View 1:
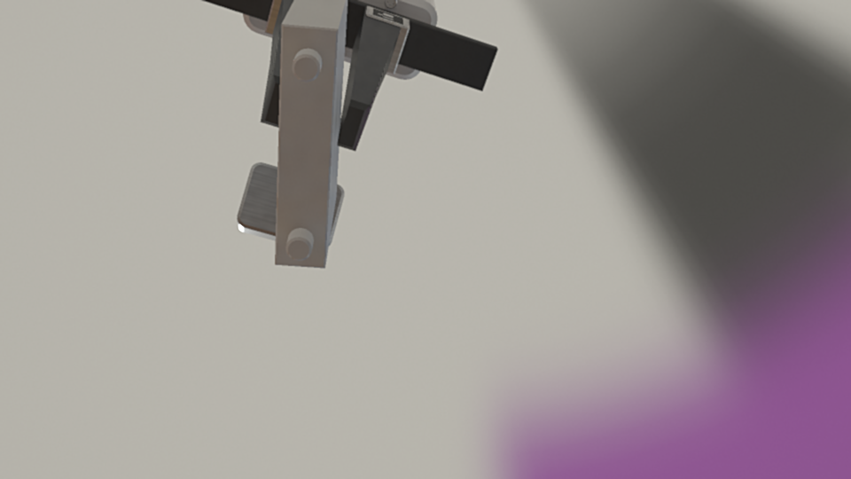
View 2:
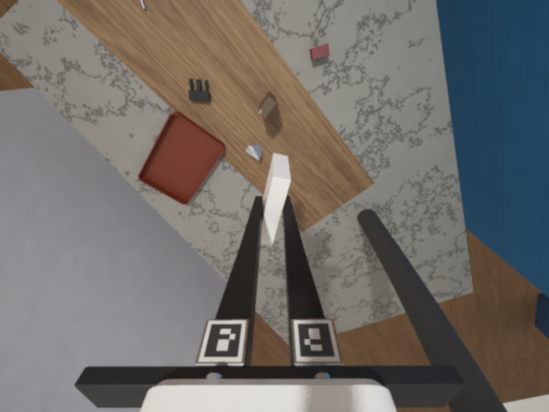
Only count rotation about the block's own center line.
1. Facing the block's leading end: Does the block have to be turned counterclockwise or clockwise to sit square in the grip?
clockwise
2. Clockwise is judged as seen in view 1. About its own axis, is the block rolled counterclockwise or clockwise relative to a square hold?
counterclockwise
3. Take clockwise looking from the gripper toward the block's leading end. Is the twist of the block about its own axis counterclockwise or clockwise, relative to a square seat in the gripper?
clockwise
